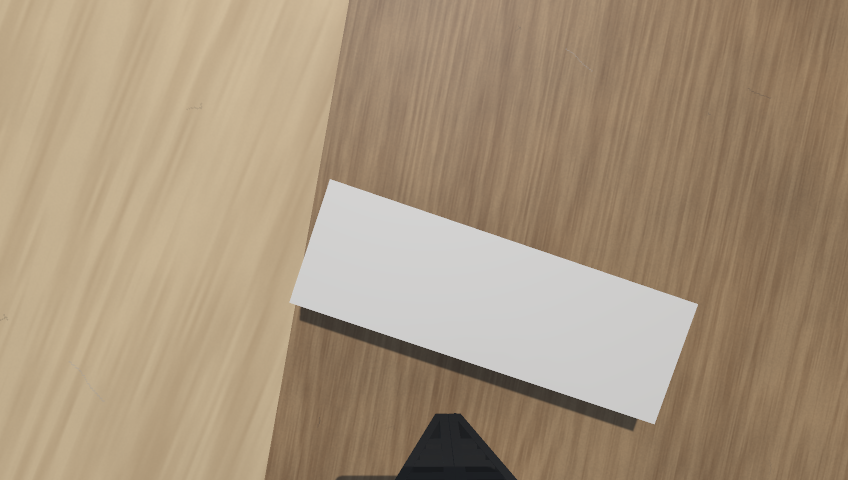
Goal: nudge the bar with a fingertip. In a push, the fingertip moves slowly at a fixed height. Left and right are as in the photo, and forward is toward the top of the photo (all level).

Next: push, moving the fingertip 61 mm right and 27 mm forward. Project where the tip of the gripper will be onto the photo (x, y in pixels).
[624, 348]

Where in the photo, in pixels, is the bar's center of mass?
[490, 299]

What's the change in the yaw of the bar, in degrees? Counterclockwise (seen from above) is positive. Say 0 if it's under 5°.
18
